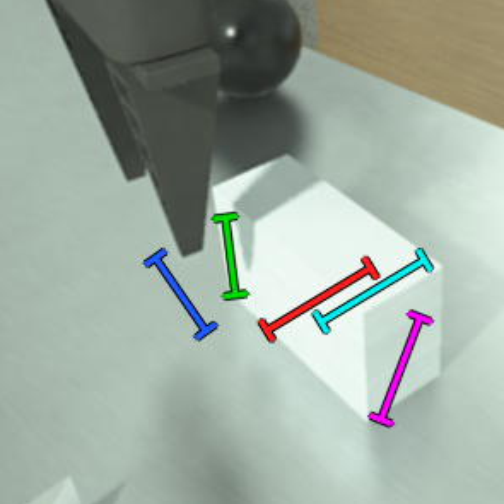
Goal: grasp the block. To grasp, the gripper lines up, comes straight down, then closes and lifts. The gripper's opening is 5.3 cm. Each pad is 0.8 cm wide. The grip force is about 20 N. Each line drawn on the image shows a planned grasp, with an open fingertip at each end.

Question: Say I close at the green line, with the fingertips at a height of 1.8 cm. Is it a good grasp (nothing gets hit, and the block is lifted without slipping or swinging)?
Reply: No.
